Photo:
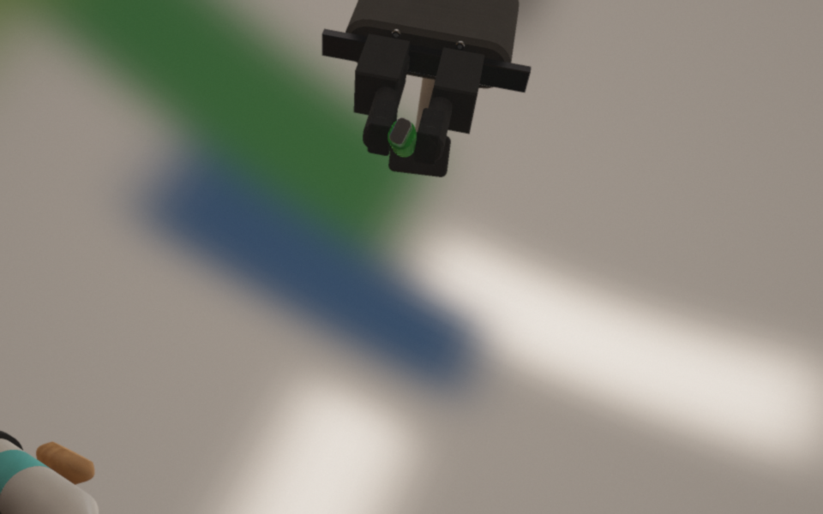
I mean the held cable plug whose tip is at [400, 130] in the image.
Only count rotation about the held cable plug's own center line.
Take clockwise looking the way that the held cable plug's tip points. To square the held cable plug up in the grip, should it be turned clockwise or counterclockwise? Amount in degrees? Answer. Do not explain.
16° clockwise
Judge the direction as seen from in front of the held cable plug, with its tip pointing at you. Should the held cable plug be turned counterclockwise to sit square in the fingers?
Yes
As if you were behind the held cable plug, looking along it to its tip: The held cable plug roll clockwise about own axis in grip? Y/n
No
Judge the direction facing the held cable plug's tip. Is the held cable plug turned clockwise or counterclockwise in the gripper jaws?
Clockwise
